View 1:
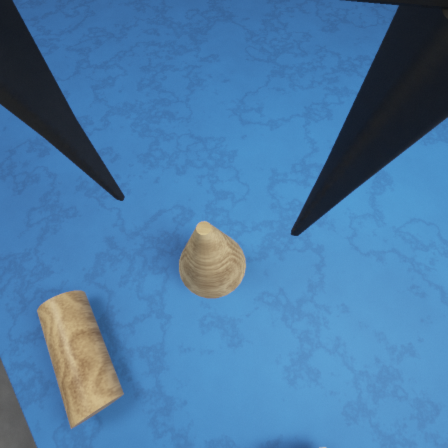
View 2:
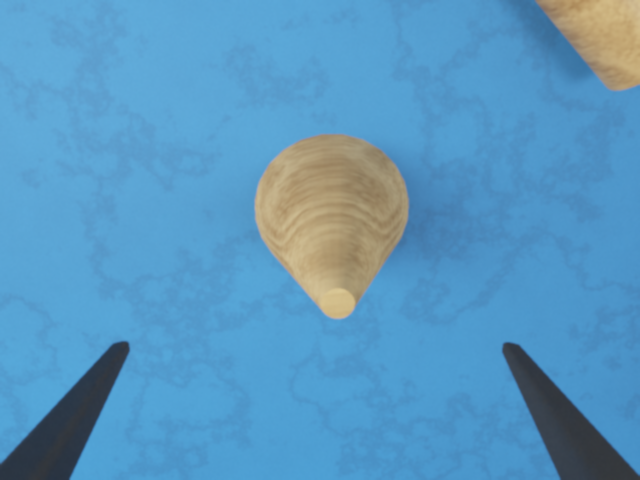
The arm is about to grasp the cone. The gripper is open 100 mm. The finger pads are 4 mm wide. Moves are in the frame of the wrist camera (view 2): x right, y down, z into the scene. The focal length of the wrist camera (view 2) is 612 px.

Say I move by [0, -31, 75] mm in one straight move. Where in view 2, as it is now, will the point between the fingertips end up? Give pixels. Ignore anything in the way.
[316, 235]

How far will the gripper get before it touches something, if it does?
All the way

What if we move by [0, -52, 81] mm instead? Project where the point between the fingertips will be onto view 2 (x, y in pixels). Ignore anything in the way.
[317, 181]

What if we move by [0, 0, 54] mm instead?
[317, 321]

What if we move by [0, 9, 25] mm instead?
[316, 360]

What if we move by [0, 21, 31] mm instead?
[316, 396]

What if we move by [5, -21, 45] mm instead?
[332, 261]

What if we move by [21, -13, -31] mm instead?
[410, 313]

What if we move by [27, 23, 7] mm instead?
[411, 424]
